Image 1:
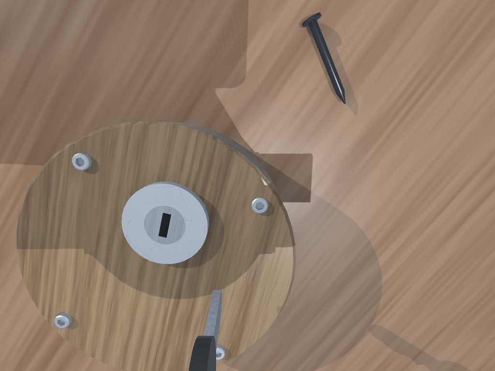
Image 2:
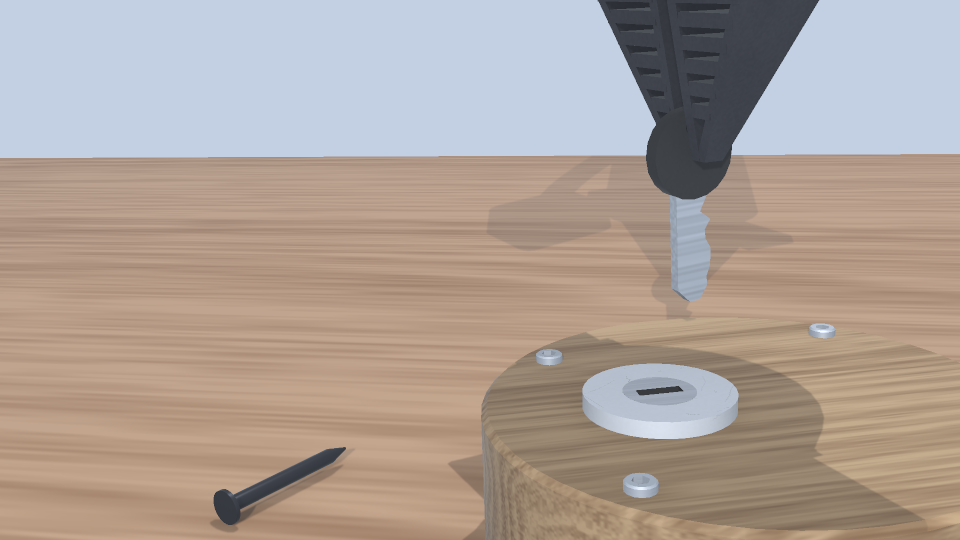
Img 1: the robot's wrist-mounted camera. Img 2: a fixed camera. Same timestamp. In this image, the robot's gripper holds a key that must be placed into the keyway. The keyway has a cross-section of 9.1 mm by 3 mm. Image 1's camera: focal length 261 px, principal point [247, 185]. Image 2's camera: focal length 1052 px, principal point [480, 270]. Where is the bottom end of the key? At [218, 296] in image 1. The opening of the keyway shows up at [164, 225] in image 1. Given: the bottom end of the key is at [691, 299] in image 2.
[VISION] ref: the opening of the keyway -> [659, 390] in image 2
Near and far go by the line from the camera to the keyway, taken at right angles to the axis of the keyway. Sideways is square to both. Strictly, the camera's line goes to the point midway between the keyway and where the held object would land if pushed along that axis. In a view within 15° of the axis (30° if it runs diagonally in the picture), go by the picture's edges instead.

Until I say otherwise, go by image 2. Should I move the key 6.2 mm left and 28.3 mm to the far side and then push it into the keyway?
Not yet. That move goes the wrong way. Roll the key 15° clockwise, as seen from its back end. Move the key 6.2 mm left and 28.3 mm to the near side. Then guide it straight in.
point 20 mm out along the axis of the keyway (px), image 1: [143, 251]
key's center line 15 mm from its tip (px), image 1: [212, 328]
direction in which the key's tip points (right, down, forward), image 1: [-0.01, -0.18, 0.98]
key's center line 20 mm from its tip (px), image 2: [690, 210]
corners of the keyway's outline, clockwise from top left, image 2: [635, 390], [678, 385], [684, 391], [639, 395]
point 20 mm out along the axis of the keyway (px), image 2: [660, 294]
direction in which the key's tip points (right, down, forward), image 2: [0.07, 0.96, 0.29]
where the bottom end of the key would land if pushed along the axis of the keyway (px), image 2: [690, 343]
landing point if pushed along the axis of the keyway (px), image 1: [220, 278]
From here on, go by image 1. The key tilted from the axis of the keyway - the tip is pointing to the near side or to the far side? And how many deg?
2° to the far side
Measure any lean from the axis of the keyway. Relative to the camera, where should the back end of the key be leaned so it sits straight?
Away from the camera
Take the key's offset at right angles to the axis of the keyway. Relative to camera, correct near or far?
Near
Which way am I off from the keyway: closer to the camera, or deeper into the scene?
Deeper into the scene.
